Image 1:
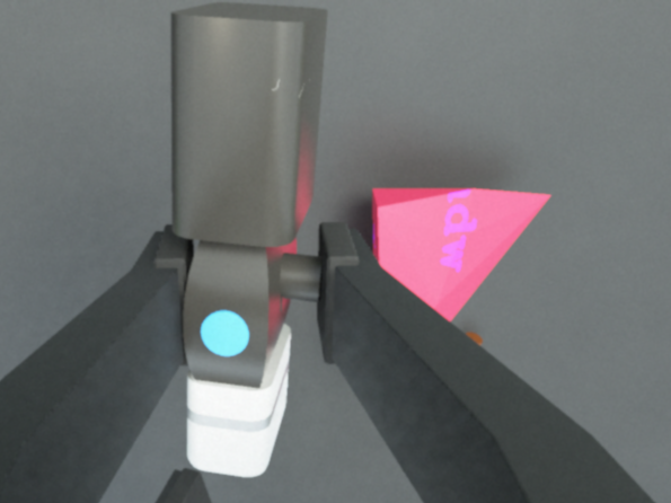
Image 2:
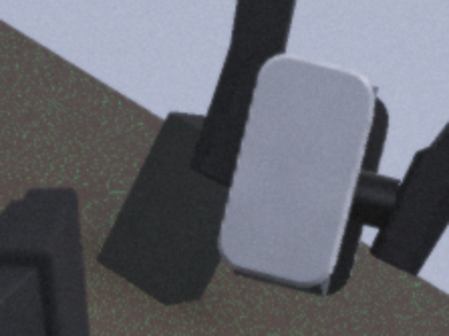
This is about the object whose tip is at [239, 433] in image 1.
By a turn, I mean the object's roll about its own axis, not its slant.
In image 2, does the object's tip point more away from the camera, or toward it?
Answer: toward
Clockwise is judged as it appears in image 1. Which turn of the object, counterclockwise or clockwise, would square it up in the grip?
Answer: counterclockwise
